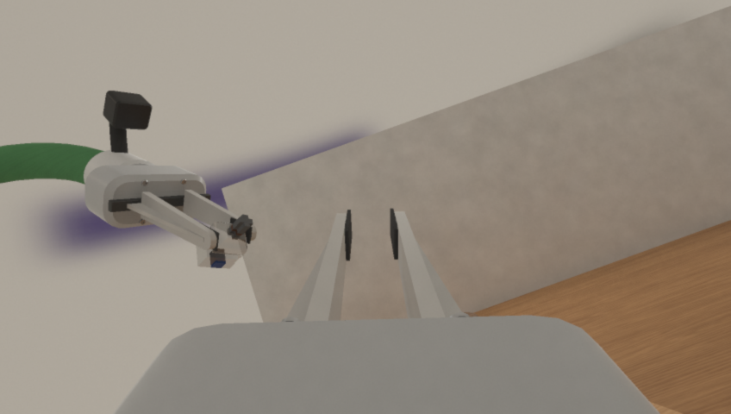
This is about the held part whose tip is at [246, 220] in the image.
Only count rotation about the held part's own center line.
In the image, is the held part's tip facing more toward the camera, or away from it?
Toward

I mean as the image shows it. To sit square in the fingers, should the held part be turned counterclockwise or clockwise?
Counterclockwise

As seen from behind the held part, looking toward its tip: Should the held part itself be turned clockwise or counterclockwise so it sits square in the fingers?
Clockwise

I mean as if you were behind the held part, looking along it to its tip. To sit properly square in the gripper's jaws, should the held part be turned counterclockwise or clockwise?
Clockwise
